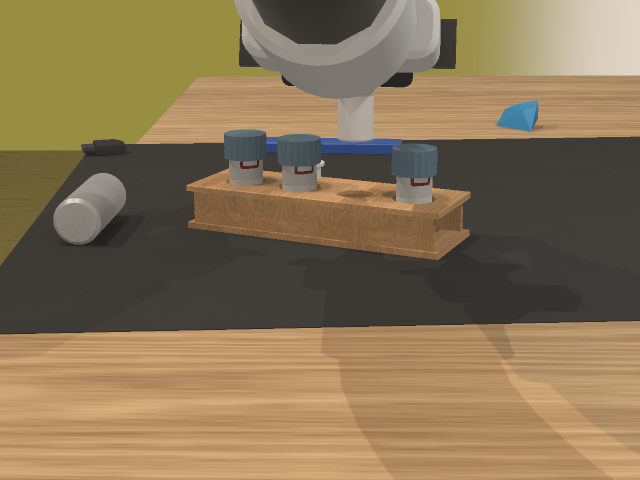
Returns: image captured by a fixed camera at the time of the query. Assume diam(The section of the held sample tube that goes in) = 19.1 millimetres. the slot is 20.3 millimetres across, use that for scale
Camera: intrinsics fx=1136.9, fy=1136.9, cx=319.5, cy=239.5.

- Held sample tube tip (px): (355, 140)
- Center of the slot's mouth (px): (355, 192)
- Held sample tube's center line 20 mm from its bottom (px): (355, 102)
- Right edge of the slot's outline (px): (374, 192)
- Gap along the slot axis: 29 mm
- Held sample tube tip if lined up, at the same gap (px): (355, 139)
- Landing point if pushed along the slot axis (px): (355, 193)
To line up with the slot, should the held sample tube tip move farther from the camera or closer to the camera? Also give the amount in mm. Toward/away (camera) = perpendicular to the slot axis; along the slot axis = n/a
Unclear from this view: somewhere between 6 mm closer and 4 mm farther. I'd look again from closer, or from another side.
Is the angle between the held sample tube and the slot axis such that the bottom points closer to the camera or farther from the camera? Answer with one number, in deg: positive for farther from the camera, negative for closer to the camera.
-4
